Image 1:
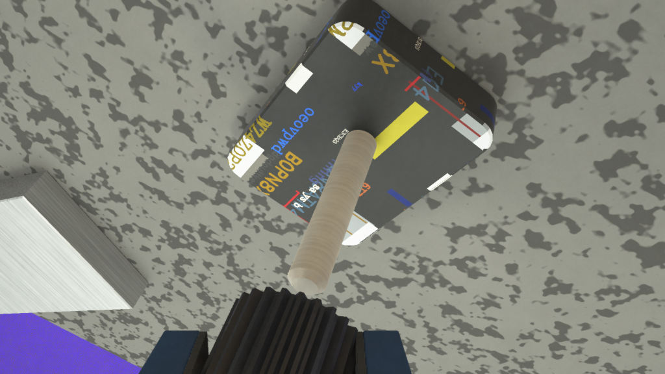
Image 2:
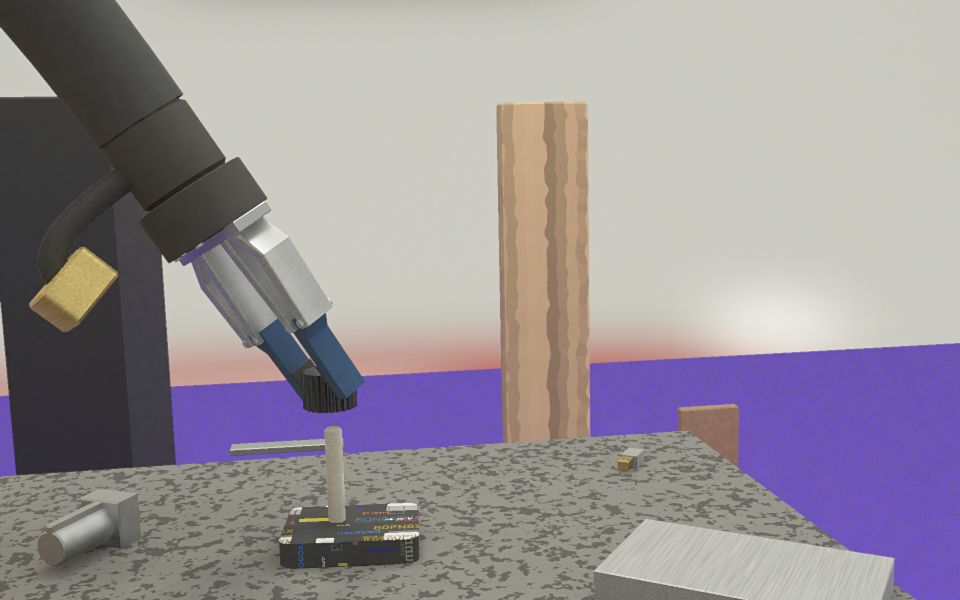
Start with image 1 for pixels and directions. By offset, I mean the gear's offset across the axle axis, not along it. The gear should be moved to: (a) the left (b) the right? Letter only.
a
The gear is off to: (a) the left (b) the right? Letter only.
b
